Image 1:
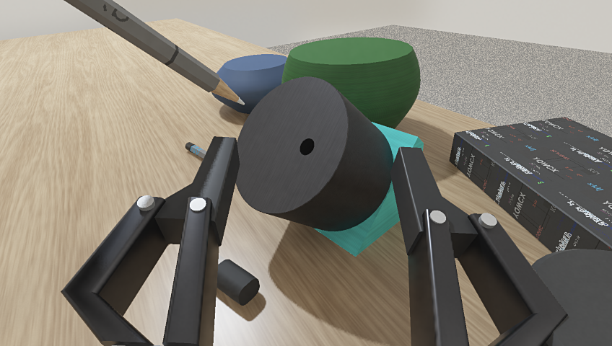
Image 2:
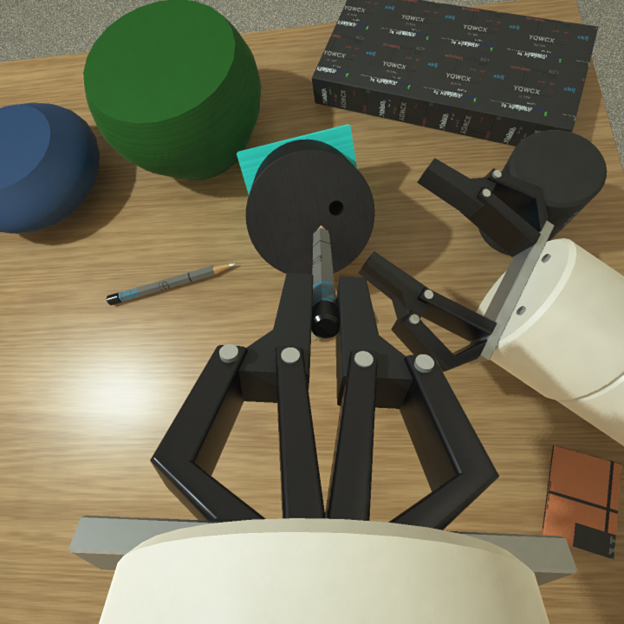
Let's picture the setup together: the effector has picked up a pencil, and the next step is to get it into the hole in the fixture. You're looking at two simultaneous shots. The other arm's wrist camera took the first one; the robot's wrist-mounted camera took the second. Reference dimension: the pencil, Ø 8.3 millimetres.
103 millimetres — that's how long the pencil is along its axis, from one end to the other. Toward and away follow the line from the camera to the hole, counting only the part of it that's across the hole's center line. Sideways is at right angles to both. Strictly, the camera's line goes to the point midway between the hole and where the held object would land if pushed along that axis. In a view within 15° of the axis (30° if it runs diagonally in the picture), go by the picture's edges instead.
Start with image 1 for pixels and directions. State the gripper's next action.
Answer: Swing the pencil's rear end 4 degrees closer to the camera, pivoting on its leading end. Move the pencil 1.6 mm down in the image and 12.0 mm closer to the camera. Then push it straight in.
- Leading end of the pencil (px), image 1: (244, 104)
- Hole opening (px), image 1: (306, 146)
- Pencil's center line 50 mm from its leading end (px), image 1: (132, 29)
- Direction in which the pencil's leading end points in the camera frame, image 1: [0.61, 0.35, 0.72]
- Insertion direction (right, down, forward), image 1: [0.58, 0.29, 0.76]
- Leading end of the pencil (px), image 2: (321, 226)
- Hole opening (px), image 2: (336, 208)
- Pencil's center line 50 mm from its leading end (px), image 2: (322, 261)
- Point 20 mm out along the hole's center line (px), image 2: (340, 217)
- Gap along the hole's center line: 36.2 mm
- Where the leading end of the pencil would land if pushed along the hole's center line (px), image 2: (315, 208)
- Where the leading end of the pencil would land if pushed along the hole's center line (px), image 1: (294, 135)
